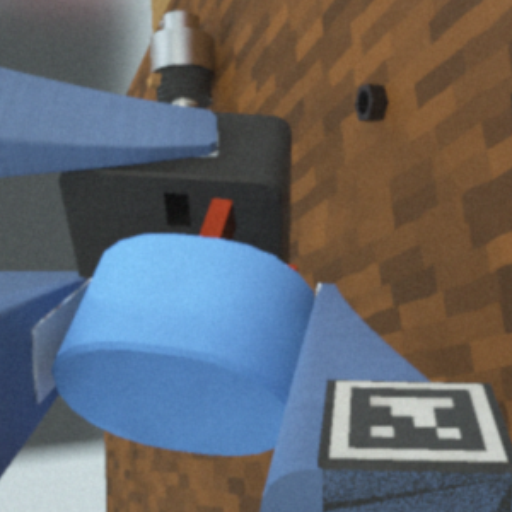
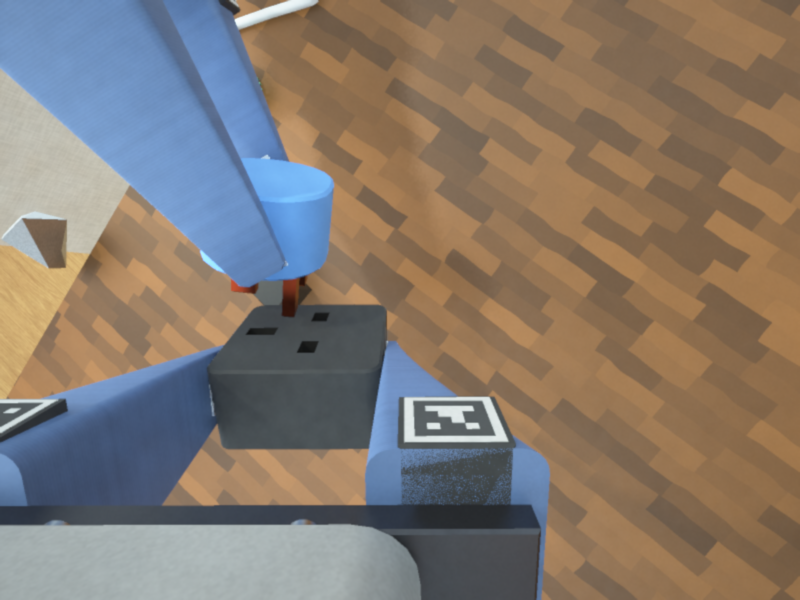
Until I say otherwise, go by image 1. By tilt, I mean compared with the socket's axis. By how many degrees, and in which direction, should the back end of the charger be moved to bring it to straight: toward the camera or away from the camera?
11°, toward the camera
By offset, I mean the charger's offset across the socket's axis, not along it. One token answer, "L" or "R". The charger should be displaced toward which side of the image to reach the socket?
L
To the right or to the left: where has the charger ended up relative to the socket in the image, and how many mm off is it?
To the right, 10.2 mm
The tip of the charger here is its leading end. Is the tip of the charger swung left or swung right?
It's swung right.
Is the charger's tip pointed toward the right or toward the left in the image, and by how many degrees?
Toward the right, 4°
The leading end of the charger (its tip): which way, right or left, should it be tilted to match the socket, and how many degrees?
Left, 4°
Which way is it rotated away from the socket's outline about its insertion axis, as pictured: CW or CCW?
CCW
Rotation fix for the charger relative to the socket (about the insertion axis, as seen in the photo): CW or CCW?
CW
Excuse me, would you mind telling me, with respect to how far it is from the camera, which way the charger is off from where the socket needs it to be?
Too near the camera
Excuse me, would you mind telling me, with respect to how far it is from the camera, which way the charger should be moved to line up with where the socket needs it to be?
Farther from the camera
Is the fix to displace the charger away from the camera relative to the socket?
Yes
